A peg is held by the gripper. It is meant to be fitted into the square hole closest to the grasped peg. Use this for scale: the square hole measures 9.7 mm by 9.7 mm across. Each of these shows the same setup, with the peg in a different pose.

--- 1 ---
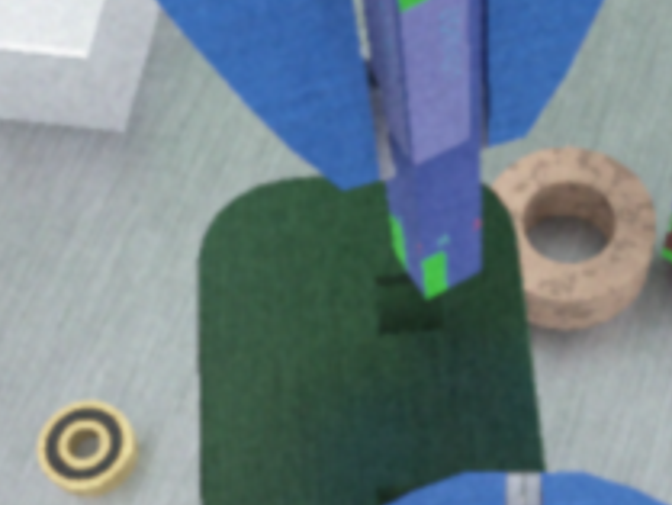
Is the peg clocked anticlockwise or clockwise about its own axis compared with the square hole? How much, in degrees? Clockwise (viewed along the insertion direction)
26° anticlockwise

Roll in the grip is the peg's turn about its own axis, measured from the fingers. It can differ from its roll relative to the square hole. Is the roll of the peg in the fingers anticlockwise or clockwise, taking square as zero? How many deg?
12° anticlockwise

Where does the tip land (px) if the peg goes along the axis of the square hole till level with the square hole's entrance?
(441, 297)

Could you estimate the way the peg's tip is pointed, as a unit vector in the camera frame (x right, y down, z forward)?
[-0.01, 0.38, 0.93]

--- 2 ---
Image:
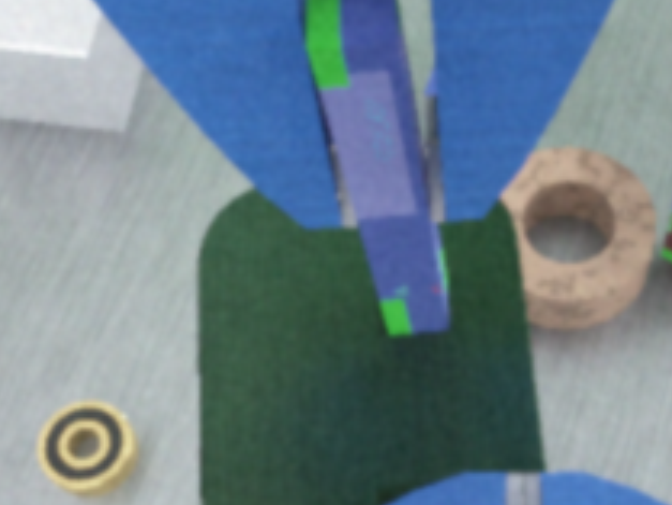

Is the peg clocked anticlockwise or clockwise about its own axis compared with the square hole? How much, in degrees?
2° clockwise

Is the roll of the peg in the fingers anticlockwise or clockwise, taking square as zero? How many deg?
0°

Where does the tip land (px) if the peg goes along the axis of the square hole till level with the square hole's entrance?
(418, 306)

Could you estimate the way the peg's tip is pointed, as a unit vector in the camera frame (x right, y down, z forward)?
[0.04, 0.37, 0.93]
